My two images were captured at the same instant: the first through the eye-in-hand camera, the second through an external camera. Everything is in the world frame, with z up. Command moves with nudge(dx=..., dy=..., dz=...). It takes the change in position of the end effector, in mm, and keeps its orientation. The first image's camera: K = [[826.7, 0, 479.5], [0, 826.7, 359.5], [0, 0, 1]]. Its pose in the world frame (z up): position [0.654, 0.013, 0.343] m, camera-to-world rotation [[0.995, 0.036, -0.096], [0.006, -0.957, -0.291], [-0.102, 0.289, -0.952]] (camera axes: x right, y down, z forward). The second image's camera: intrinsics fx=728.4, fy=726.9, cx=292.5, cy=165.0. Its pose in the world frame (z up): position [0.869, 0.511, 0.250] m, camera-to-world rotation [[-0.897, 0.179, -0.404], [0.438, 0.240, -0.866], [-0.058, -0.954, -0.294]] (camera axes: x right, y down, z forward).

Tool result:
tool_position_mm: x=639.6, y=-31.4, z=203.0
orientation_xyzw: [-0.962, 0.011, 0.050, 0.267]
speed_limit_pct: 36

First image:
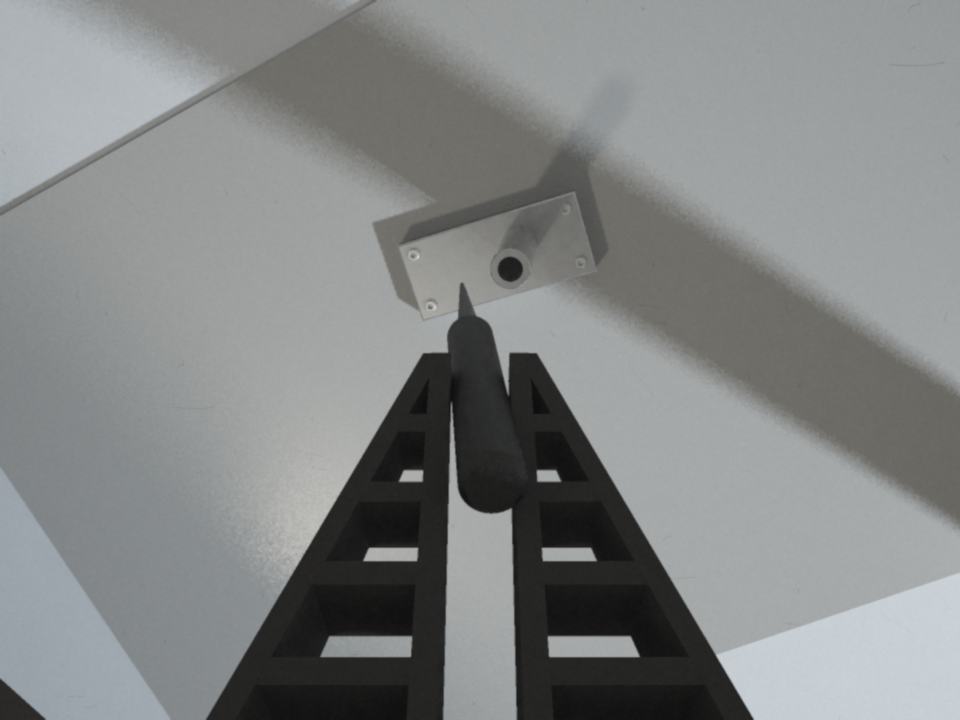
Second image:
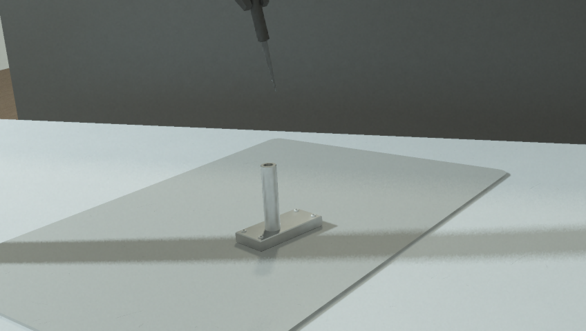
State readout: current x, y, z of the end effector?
x=639.6, y=-31.4, z=203.0
